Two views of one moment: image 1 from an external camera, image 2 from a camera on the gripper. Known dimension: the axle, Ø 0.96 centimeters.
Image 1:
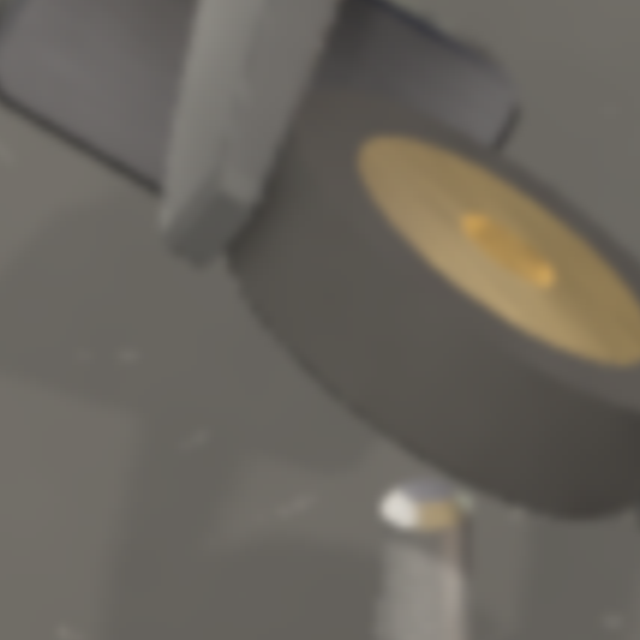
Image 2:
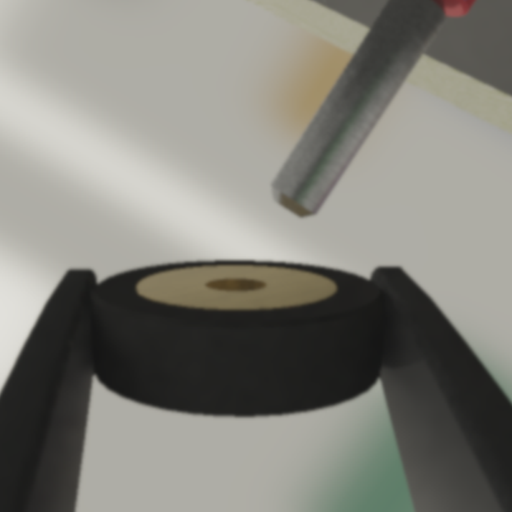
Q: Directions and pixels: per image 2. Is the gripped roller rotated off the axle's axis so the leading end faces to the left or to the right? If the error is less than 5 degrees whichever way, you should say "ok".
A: left

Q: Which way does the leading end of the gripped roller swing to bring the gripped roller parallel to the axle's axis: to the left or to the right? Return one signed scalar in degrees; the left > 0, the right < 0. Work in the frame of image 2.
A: -31.9

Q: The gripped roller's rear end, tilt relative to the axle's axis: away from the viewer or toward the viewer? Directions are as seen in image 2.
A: away

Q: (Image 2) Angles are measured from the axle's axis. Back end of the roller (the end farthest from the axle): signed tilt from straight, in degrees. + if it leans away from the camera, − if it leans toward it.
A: 6.2°
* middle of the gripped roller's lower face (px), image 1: (429, 359)
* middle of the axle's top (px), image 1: (427, 491)
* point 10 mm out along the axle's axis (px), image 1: (428, 405)
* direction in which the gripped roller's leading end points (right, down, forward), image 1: [-0.55, 0.71, 0.43]
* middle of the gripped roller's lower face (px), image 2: (236, 284)
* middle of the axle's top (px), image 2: (287, 209)
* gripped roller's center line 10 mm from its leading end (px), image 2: (235, 338)
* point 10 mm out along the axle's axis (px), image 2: (255, 258)
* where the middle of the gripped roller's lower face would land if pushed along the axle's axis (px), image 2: (285, 208)
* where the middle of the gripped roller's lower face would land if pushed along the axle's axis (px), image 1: (427, 499)
